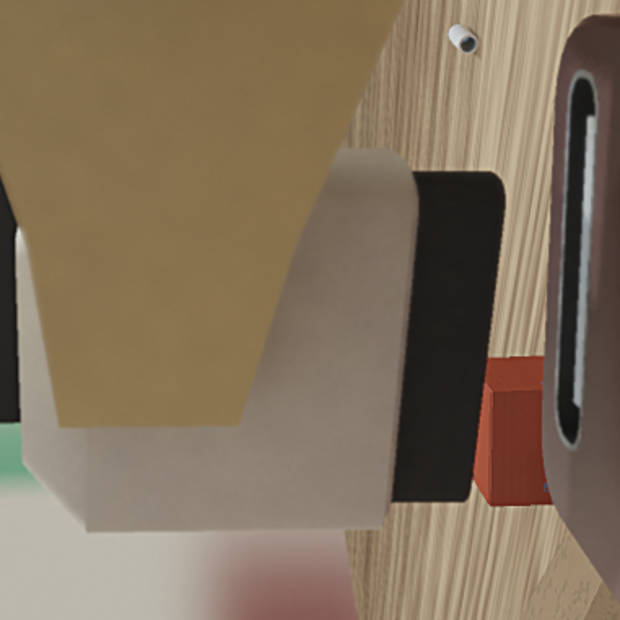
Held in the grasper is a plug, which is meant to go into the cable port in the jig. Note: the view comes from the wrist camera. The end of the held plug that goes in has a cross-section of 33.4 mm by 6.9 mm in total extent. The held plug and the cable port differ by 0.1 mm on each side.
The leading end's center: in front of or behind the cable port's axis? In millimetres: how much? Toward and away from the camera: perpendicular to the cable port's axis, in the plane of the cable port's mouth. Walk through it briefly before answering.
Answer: Leading end at [477, 343], cable port at [575, 266]
Gap along the axis ≈ 7.5 mm
Pushed straight in, it lands at [556, 339]
Its miss has a component of 21.7 px away from the viewer
Scale that way ≈ 3.2 px/mm
Offset = 21.7 / 3.2 = 6.8 mm
=> 6.8 mm behind
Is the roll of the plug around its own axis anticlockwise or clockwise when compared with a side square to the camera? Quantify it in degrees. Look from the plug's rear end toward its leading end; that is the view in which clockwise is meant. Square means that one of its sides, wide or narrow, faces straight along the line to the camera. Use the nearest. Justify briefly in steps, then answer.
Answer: Across its leading end, its midline runs from [459, 495] to [497, 173]
Square to the camera, that would run from [479, 515] to [476, 170]
So it's rolled about 22° clockwise
=> 22° clockwise
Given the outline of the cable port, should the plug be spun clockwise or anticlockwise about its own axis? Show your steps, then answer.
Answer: Across its leading end, its midline runs from [459, 495] to [497, 173]
Matched to the cable port, that would run from [463, 501] to [493, 170]
So it's rolled about 5° clockwise
=> anticlockwise
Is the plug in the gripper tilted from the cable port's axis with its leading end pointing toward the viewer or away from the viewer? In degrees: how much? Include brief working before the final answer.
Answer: If it were straight, the plug would be seen about 78° from end-on
It's seen about 72° from end-on
Its rear end leans 78 - 72 = 6° toward the viewer, so its leading end points away from the viewer
=> 6° away
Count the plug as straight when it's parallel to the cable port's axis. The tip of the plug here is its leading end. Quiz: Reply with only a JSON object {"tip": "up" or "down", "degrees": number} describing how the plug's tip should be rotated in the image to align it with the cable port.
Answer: {"tip": "up", "degrees": 2}
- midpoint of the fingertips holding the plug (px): [144, 383]
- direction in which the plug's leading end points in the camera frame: [1.00, 0.00, 0.04]
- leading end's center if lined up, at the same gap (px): [491, 270]
